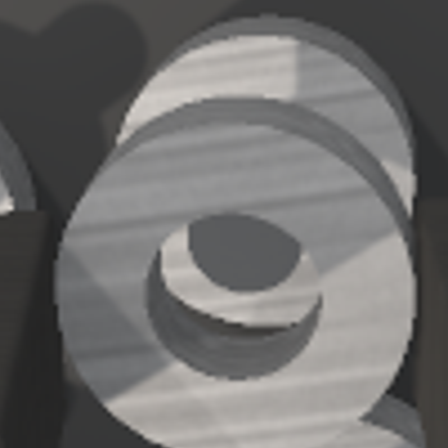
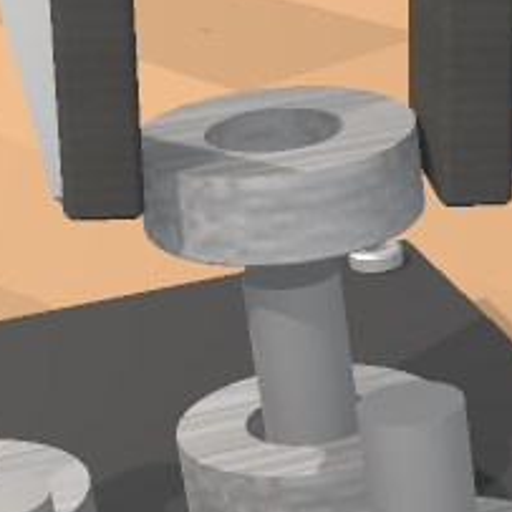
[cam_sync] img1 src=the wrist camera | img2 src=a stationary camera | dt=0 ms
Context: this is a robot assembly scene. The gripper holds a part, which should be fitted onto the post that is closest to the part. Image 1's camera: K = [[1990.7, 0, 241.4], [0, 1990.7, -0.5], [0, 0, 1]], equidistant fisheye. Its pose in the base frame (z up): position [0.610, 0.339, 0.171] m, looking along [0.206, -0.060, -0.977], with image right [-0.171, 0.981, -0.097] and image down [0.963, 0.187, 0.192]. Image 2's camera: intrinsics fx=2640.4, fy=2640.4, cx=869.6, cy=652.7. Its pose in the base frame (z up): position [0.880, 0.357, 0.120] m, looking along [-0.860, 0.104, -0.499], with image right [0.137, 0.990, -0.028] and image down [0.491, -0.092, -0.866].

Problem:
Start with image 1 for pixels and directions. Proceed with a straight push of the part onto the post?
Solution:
Yes. It's lined up and straight, so push it straight on.

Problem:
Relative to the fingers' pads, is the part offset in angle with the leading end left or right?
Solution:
right
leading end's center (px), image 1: (244, 260)
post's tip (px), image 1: (245, 238)
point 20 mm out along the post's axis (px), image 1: (215, 335)
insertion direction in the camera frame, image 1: [0.10, -0.19, 0.98]
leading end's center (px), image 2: (286, 217)
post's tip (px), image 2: (290, 271)
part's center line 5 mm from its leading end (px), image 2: (278, 162)
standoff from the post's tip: 5.0 mm
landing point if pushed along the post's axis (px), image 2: (294, 270)
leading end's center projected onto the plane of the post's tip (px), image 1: (250, 238)

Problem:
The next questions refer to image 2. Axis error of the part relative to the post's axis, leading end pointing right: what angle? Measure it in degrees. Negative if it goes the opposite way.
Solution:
0
